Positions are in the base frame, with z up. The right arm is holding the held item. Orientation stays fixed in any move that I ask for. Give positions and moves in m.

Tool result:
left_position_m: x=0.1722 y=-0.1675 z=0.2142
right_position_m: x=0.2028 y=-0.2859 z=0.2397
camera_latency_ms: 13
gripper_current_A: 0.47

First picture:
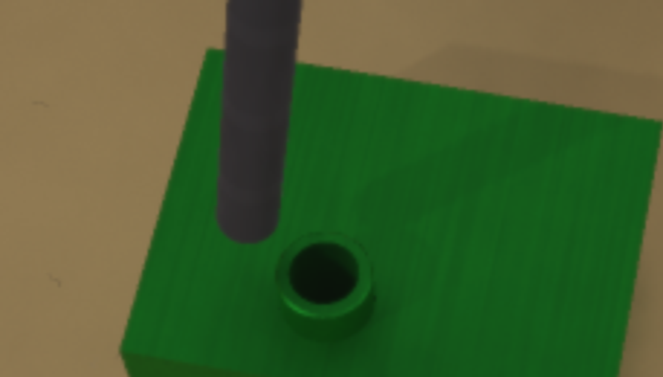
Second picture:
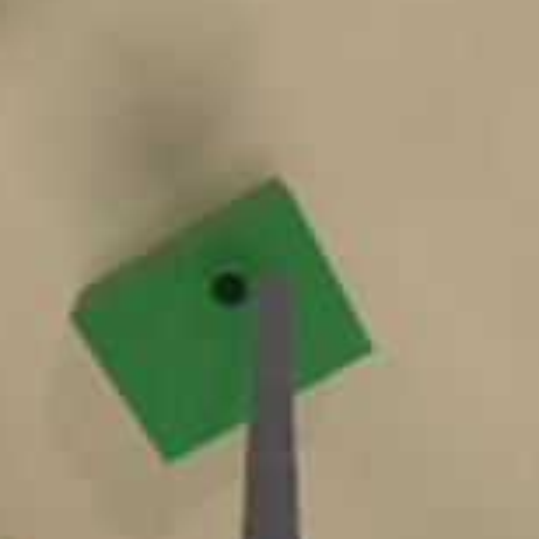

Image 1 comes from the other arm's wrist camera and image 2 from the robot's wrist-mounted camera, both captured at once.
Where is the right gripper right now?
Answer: x=0.2028 y=-0.2859 z=0.2397

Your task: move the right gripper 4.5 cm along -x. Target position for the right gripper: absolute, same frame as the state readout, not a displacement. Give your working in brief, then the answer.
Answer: Now at x=0.2028 y=-0.2859 z=0.2397
Move by x=-0.0450 y=0.0000 z=0.0000
x: 0.2028 - 0.0450 = 0.1578
y: -0.2859 + 0.0000 = -0.2859
z: 0.2397 + 0.0000 = 0.2397
Answer: x=0.1578 y=-0.2859 z=0.2397
